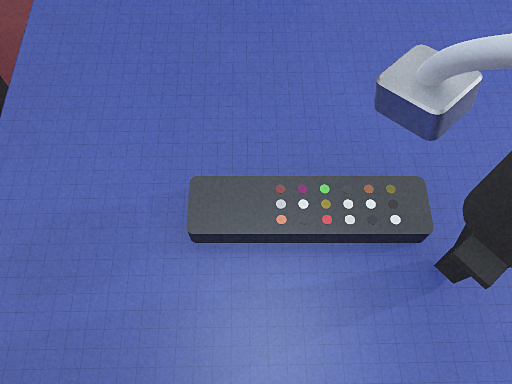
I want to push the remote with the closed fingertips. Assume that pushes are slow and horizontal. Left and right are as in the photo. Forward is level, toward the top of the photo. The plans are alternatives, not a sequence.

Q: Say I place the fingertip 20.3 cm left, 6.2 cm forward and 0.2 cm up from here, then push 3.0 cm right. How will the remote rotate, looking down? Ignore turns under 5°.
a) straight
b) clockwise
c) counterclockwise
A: a

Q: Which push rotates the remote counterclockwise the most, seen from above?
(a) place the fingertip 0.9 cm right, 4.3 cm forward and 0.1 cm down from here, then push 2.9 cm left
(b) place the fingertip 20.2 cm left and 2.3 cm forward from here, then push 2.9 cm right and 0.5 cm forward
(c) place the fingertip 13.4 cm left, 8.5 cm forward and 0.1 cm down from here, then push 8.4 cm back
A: (c)

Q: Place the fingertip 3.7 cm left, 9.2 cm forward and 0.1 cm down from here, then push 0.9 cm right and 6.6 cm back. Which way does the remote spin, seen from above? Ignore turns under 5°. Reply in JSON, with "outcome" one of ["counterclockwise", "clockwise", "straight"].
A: {"outcome": "clockwise"}

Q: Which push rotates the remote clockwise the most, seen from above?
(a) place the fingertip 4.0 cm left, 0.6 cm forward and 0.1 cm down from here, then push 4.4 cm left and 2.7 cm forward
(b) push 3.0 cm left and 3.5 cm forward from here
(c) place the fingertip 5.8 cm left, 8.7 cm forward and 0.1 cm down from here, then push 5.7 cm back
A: (c)

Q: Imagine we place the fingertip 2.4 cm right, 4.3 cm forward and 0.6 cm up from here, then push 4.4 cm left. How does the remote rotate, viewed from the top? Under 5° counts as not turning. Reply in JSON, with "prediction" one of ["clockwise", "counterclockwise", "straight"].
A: {"prediction": "straight"}

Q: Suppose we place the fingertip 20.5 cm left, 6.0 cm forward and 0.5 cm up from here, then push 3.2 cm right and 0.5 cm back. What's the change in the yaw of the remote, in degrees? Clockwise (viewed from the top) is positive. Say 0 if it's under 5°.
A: 0

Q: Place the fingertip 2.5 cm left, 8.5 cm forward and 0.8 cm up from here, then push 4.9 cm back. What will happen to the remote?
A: It slides, and turns clockwise by about 20° (seen from above).

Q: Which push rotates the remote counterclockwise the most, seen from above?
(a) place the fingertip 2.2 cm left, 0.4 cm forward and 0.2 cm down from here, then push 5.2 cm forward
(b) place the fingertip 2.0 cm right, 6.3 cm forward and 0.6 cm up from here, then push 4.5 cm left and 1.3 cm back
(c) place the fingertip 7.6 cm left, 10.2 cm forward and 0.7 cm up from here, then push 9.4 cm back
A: (a)
